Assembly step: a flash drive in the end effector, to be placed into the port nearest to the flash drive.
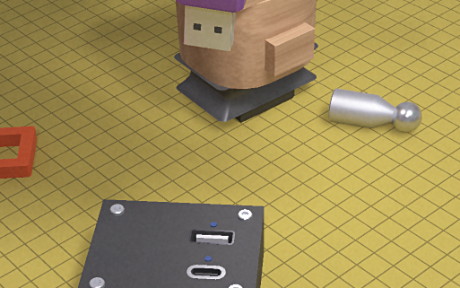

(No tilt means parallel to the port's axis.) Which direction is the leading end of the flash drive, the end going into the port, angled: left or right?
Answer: left
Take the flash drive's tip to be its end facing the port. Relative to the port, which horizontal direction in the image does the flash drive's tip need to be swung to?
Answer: Right
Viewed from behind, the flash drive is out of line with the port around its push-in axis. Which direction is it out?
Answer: Clockwise
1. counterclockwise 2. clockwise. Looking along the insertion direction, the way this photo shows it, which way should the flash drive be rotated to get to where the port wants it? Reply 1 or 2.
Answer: 1
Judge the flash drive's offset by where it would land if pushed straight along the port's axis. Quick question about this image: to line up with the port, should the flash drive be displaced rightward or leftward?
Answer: It should be displaced leftward.
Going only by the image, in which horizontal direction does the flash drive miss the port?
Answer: Rightward
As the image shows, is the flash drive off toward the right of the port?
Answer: Yes
